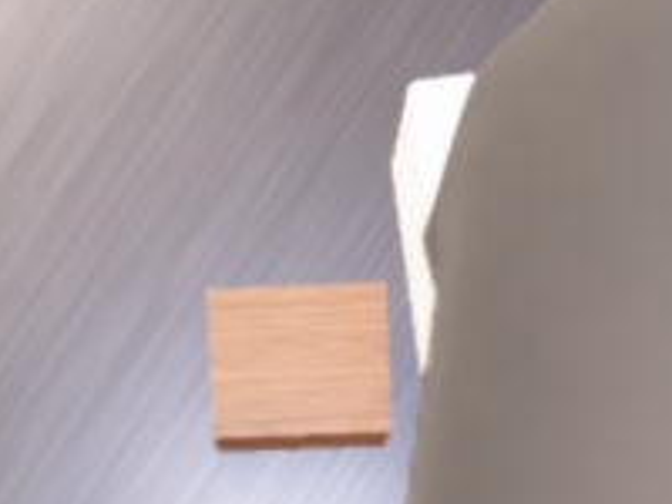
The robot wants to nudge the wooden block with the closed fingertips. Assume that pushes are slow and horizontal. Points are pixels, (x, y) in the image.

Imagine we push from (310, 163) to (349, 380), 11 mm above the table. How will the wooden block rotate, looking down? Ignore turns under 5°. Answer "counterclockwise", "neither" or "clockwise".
clockwise
